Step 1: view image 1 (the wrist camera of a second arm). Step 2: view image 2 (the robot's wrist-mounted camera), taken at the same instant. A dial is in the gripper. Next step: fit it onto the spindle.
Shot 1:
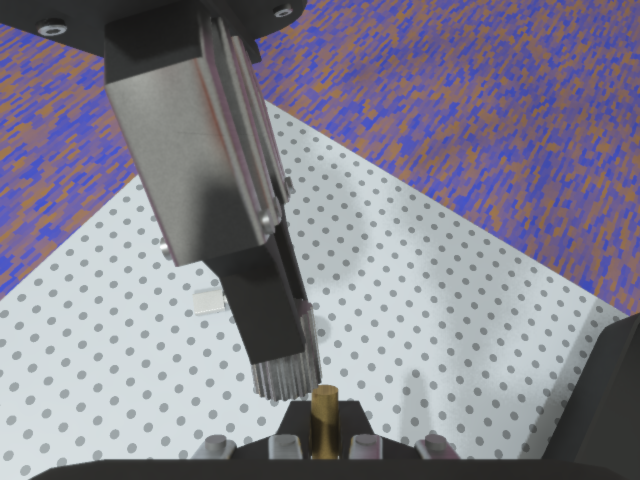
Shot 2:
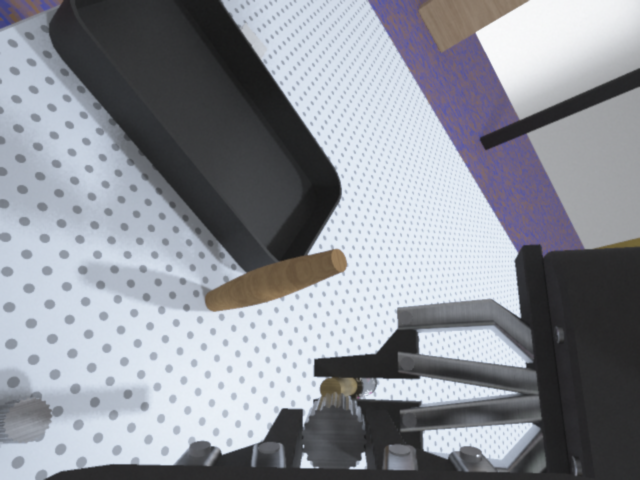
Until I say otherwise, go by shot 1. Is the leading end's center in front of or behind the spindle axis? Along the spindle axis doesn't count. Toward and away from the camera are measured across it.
in front
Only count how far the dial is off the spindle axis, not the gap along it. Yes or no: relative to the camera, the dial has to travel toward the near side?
No
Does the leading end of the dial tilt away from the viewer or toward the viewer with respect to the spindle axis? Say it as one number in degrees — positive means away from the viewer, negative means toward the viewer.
+9
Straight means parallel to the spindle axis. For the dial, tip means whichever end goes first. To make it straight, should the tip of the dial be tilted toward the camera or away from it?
The tip should be tilted 9° toward the camera.
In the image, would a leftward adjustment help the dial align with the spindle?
No
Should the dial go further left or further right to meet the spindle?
right
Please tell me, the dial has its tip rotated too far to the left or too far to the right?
Too far to the right.
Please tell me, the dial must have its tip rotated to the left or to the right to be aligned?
To the left.
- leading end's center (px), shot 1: (288, 382)
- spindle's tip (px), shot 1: (324, 389)
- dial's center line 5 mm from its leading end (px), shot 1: (286, 365)
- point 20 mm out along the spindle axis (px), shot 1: (324, 317)
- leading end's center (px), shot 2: (335, 421)
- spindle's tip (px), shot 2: (330, 389)
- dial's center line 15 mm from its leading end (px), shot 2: (334, 434)
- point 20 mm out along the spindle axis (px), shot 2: (316, 391)
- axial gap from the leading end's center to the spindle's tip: 3.0 mm
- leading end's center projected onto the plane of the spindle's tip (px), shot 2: (337, 420)
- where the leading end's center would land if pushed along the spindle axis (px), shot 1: (288, 393)
